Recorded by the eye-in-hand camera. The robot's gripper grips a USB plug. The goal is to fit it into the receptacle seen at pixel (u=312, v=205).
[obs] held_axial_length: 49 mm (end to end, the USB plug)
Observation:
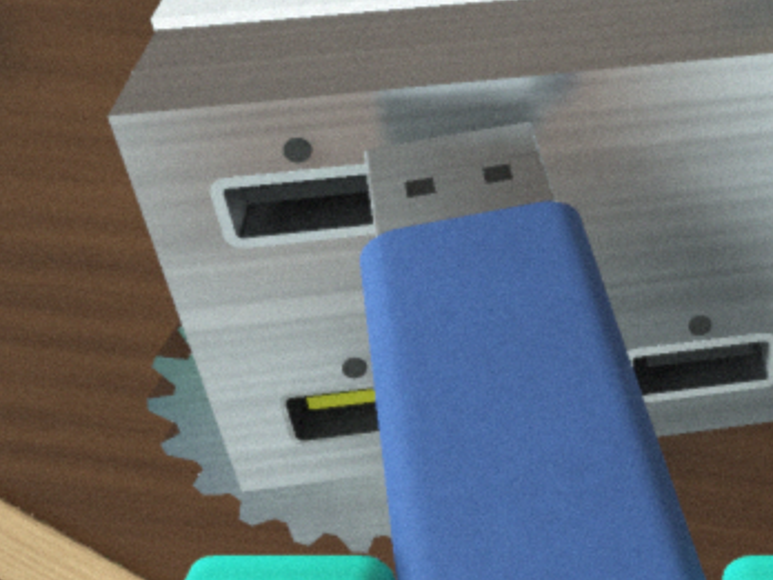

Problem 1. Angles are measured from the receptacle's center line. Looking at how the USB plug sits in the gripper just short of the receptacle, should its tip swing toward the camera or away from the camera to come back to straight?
Its tip should swing 2° away from the camera.

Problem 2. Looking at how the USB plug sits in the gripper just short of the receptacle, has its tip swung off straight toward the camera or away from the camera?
Its tip has swung 2° toward the camera.

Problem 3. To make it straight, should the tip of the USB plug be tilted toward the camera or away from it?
The tip should be tilted 2° away from the camera.

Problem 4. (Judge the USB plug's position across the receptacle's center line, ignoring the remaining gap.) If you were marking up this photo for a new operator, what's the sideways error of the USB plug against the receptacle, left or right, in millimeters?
Right, 9.4 mm

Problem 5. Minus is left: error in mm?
9.4 mm

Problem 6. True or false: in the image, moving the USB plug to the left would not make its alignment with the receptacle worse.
True

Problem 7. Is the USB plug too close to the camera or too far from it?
Too close

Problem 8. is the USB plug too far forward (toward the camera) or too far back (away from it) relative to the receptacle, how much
too far forward, 7.9 mm

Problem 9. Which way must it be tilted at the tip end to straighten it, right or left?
right

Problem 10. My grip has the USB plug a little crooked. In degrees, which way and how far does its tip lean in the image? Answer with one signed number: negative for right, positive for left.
10°

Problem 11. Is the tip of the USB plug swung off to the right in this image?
No.

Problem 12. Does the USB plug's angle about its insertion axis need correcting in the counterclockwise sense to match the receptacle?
Yes.

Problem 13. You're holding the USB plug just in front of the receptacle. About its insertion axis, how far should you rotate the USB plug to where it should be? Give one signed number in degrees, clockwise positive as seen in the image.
-2°

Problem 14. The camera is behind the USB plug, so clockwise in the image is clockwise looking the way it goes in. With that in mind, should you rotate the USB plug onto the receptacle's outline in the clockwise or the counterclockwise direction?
Rotate it in the counterclockwise direction.
